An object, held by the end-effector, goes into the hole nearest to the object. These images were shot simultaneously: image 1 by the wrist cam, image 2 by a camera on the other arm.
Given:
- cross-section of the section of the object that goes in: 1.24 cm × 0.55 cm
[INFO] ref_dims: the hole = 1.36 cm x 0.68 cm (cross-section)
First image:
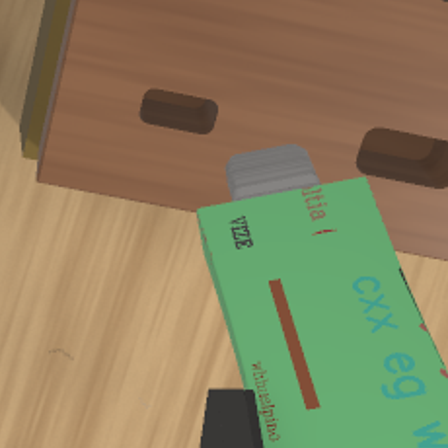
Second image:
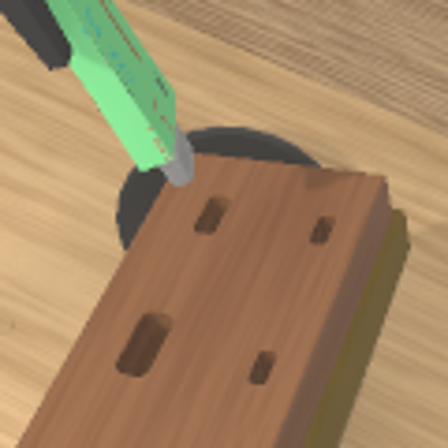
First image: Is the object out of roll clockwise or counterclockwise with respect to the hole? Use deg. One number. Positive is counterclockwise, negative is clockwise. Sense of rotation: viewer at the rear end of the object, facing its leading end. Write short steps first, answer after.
Across its leading end, its midline runs from (230, 168) to (299, 155)
Matched to the hole, that would run from (231, 156) to (297, 167)
So it's rolled about 24° counterclockwise
So: 24
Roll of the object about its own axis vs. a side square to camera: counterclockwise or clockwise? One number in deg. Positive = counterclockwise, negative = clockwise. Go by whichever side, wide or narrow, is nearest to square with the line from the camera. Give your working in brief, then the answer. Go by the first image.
Across its leading end, its midline runs from (230, 168) to (299, 155)
Square to the camera, that would run from (231, 172) to (298, 150)
So it's rolled about 9° clockwise
So: -9
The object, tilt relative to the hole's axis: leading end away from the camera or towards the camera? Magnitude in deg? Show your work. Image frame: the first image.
Leading end at (264, 161)
50 mm back along its center line: (355, 421)
If it were straight, that would be at (347, 352)
The difference has a component of 74.4 px away from the camera
At about 7.77 px/mm, that's 74.4 / 7.77 = 9.6 mm
Its rear end leans asin(9.6 / 50) = 11° that way, so its leading end points towards the camera
So: 11° towards
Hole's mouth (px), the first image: (178, 111)
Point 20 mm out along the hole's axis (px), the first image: (190, 156)
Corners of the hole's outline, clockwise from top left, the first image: (145, 86), (220, 101), (211, 136), (136, 121)
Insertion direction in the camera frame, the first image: [-0.04, -0.34, 0.94]
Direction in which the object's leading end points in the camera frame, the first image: [-0.07, -0.51, 0.86]
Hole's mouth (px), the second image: (212, 214)
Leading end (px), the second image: (184, 169)
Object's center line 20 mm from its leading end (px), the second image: (144, 110)
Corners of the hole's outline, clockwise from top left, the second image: (210, 195), (233, 197), (213, 235), (191, 231)
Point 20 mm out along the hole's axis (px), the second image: (192, 160)
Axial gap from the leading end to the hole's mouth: 27.3 mm
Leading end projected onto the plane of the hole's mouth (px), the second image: (212, 244)
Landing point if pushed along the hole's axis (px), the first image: (238, 100)
